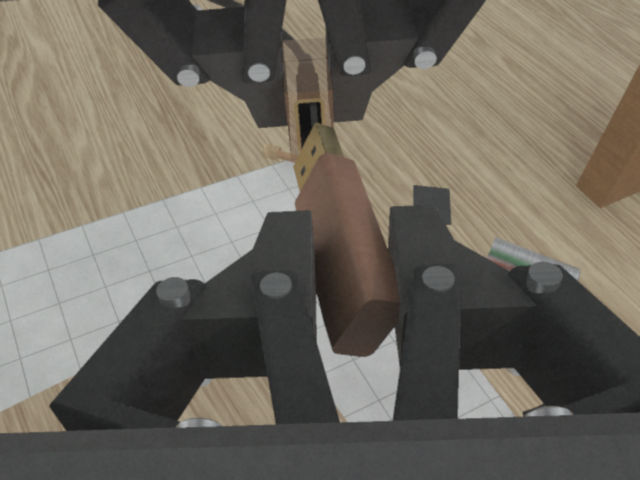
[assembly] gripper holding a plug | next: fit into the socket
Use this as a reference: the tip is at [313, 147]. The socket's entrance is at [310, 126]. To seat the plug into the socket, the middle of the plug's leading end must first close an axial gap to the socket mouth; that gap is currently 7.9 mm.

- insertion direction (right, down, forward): [-0.05, -0.71, 0.70]
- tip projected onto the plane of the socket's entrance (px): [311, 126]
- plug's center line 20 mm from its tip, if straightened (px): [318, 210]
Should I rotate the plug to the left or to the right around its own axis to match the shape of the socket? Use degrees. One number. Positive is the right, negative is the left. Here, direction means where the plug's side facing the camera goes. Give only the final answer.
-28
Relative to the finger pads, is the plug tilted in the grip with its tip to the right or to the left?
left
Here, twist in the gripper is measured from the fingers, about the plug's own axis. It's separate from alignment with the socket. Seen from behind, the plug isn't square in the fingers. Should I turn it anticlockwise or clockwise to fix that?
anticlockwise
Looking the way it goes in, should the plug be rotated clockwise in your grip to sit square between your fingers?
No
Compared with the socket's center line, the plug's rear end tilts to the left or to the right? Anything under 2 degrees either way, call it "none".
right
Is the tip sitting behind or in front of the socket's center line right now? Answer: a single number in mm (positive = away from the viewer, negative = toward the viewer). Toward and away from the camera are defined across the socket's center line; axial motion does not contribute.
0
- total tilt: 8 degrees
